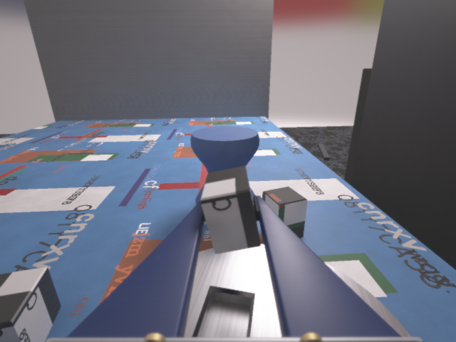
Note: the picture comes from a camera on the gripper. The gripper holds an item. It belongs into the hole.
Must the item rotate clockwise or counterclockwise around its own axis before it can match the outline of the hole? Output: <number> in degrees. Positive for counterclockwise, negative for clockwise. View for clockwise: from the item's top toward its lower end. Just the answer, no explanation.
-11
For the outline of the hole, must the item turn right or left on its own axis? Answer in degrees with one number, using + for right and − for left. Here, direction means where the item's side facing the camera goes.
-11
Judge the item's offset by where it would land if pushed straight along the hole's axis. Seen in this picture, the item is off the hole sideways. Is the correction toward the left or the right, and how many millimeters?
Toward the left, 7.0 mm
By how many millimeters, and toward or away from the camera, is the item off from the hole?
21.9 mm away from the camera.
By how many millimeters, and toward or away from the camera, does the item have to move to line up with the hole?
21.9 mm toward the camera.
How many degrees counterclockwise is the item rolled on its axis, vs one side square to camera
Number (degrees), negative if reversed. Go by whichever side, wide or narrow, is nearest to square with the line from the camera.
-6
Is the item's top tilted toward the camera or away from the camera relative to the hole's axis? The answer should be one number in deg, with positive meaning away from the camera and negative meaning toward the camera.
2
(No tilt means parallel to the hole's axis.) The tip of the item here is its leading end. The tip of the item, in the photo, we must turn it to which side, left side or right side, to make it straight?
left
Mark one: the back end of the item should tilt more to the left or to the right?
right
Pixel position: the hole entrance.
(225, 319)
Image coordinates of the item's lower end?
(237, 231)
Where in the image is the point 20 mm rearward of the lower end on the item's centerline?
(230, 199)
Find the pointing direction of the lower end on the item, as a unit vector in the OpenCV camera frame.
[0.21, 0.93, 0.32]
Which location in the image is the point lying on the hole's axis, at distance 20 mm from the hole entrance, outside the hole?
(224, 290)
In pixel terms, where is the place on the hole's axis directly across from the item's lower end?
(223, 259)
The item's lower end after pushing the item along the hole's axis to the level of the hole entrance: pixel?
(237, 285)
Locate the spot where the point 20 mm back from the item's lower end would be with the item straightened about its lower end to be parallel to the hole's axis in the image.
(237, 199)
